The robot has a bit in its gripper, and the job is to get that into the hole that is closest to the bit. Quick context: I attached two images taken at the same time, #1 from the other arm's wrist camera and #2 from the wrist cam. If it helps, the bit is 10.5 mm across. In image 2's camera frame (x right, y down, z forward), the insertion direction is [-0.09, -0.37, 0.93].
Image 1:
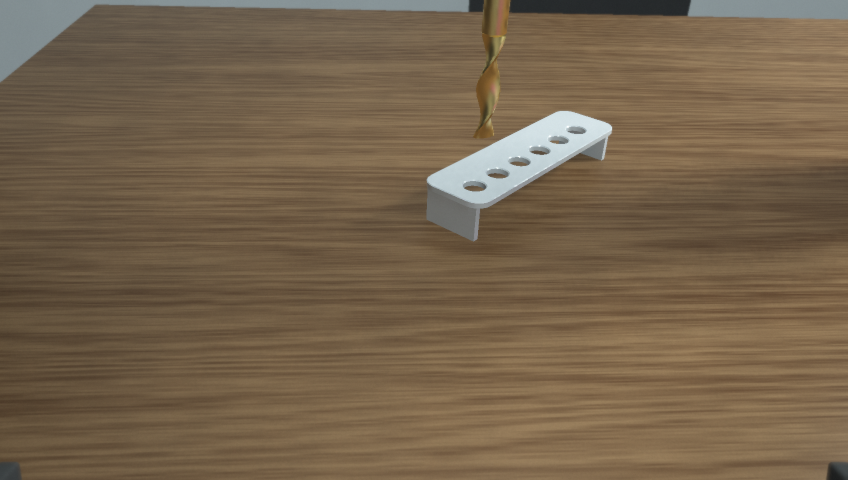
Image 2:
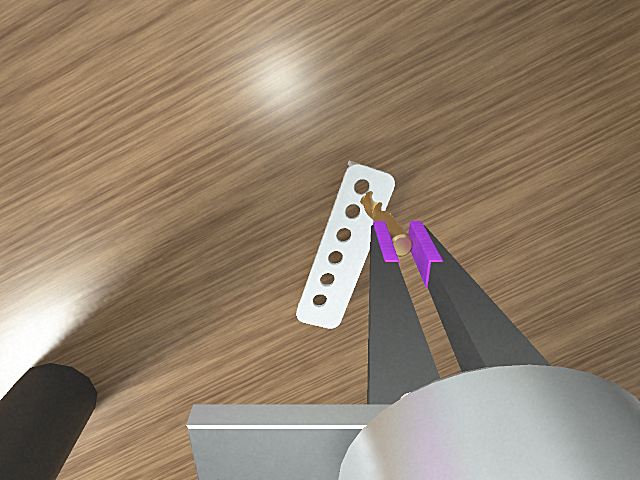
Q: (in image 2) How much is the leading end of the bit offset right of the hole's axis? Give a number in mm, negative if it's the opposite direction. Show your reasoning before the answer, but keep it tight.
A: Leading end at (366,197), hole at (362,187)
Gap along the axis ≈ 25.6 mm
Pushed straight in, it lands at (359,187)
Its miss has a component of 3.2 px left
Scale that way ≈ 1.44 px/mm
Offset = 3.2 / 1.44 = 2.2 mm
Answer: -2.2

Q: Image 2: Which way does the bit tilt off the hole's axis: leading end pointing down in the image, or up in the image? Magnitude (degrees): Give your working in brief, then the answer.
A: Leading end at (366,197)
50 mm back along its center line: (384,222)
If it were straight, that would be at (386,223)
The difference has a component of 1.3 px up in the image
At about 1.86 px/mm, that's 1.3 / 1.86 = 0.7 mm
Its tail end leans asin(0.7 / 50) = 1° that way, so its leading end points down in the image
Answer: Down, 1°

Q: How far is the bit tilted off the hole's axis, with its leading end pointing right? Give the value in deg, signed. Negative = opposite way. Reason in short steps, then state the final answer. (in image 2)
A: Leading end at (366,197)
50 mm back along its center line: (384,222)
If it were straight, that would be at (386,223)
The difference has a component of 1.6 px left
At about 1.93 px/mm, that's 1.6 / 1.93 = 0.8 mm
Its tail end leans asin(0.8 / 50) = 1° that way, so its leading end points right
Answer: 1
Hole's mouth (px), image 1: (474,185)
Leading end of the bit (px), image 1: (483,135)
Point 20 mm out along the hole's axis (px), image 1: (477,146)
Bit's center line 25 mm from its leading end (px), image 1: (488,82)
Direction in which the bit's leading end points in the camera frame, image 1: [-0.05, 0.83, 0.55]
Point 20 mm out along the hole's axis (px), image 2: (368,194)
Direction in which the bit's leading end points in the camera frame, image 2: [-0.08, -0.35, 0.93]
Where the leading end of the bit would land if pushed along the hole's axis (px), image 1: (479,186)

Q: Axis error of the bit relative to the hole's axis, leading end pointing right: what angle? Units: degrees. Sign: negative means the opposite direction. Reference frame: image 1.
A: -1
